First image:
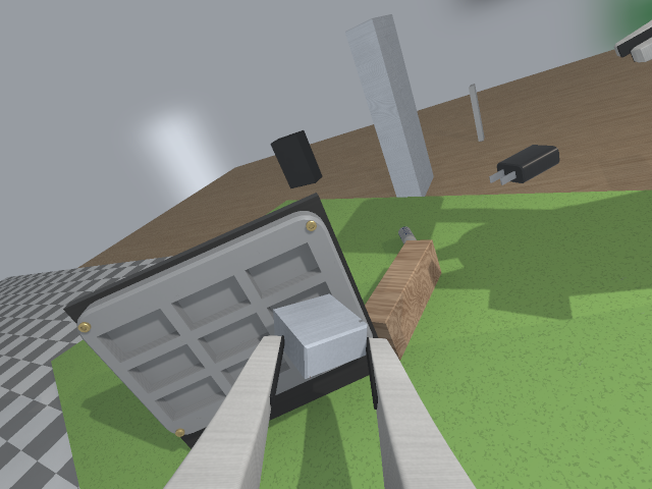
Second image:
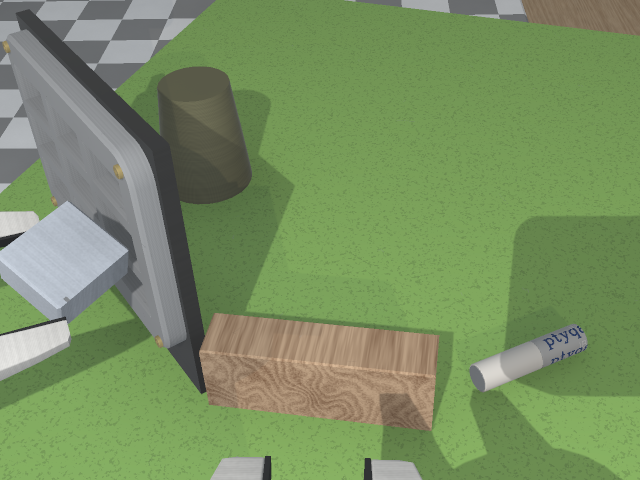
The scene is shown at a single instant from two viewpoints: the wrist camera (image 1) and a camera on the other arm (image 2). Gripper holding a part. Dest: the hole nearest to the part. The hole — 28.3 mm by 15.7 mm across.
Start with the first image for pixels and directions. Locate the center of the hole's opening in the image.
(303, 308)
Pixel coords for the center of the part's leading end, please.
(302, 314)
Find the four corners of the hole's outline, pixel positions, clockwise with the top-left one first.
(266, 307), (325, 281), (338, 308), (281, 333)
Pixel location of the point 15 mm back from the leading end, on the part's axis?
(319, 332)
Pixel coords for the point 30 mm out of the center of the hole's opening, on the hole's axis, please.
(313, 352)
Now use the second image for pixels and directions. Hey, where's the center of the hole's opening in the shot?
(117, 232)
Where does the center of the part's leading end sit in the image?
(99, 235)
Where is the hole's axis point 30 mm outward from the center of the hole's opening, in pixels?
(28, 269)
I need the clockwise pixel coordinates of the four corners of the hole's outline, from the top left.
(95, 192), (131, 235), (140, 273), (105, 229)
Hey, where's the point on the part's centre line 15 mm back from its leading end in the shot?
(64, 264)
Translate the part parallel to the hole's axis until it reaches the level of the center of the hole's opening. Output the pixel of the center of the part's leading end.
(116, 228)
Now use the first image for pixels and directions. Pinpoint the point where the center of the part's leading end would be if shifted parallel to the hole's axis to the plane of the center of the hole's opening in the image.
(300, 307)
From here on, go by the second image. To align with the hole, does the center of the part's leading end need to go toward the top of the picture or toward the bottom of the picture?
down
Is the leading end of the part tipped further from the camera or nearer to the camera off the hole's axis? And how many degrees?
12.2 degrees further
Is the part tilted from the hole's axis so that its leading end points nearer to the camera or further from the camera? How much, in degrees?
12.2 degrees further
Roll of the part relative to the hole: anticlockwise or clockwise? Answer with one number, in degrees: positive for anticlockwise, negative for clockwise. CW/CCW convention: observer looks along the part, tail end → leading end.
-22.7
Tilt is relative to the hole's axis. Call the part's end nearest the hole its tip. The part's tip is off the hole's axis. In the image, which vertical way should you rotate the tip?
Down
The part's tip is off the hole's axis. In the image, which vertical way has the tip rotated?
Up
